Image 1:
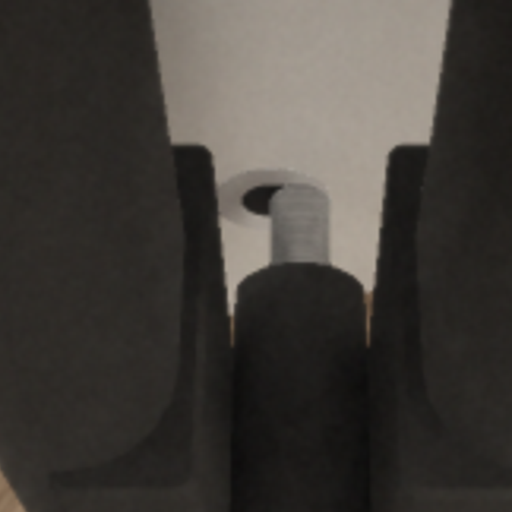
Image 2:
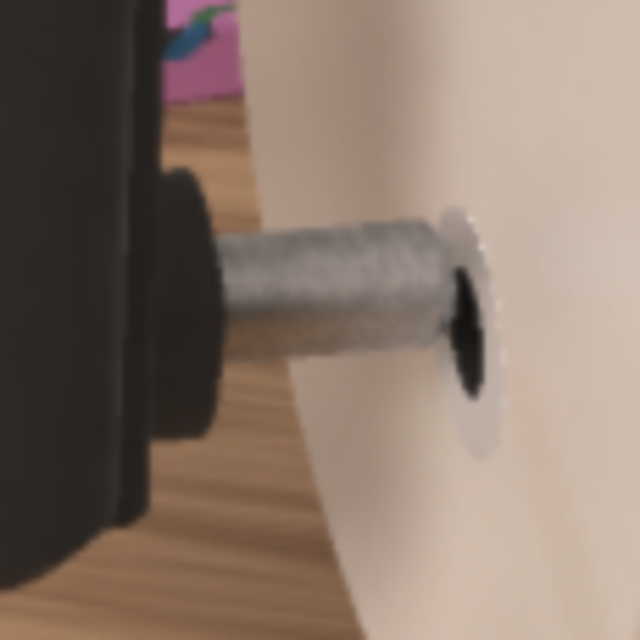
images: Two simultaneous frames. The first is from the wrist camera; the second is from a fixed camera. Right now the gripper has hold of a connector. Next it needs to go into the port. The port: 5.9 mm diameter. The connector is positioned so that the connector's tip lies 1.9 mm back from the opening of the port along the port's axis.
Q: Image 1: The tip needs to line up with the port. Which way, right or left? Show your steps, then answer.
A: Tip at (300, 195), port at (272, 200)
Gap along the axis ≈ 1.9 mm
Pushed straight in, it lands at (300, 178)
Its miss has a component of 27.7 px right
Scale that way ≈ 10.6 px/mm
Offset = 27.7 / 10.6 = 2.6 mm
Answer: left
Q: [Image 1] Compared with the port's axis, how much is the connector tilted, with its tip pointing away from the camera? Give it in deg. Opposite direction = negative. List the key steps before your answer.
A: If it were straight, the connector would be seen about 57° from end-on
It's seen about 54° from end-on
Its tail end leans 57 - 54 = 3° closer to the camera, so its tip points farther from the camera
Answer: 3
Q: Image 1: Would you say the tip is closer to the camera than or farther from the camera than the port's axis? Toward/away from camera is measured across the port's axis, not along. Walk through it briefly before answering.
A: Image 1: tip at (300, 195), port at (272, 200)
Image 2: tip at (442, 281), port at (466, 332)
Let g be the gap along the axis, d the offset away from image 1's camera, and s the offset to the right in image 1
s ≈ 2.6 mm
In image 1 it looks -0.5 mm out along the axis: 0.84 g + 0.54 d - 0.01 s = -0.5
In image 2 it looks -2.4 mm across the axis (down is positive): 0.9 d + 0.43 s = -2.4
Solving: g = 1.9 mm, d = -3.9 mm
Answer: closer
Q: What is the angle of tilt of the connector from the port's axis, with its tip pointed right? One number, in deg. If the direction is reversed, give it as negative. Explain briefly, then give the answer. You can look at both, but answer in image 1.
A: Tip at (300, 195)
30 mm back along its center line: (300, 498)
If it were straight, that would be at (302, 503)
The difference has a component of 2.9 px left
At about 12.2 px/mm, that's 2.9 / 12.2 = 0.2 mm
Its tail end leans asin(0.2 / 30) = 0° that way
Answer: 0
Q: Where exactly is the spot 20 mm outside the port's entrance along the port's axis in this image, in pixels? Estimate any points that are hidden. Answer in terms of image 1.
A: (271, 390)
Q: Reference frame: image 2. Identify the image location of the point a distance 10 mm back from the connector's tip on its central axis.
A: (214, 300)
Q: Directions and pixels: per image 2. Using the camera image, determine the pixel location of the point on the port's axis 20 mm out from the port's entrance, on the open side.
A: (12, 395)
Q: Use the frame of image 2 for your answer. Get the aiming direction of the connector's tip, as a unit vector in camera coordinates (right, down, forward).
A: [0.91, -0.02, 0.41]
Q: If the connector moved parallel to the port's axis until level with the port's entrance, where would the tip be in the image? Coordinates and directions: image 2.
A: (484, 275)
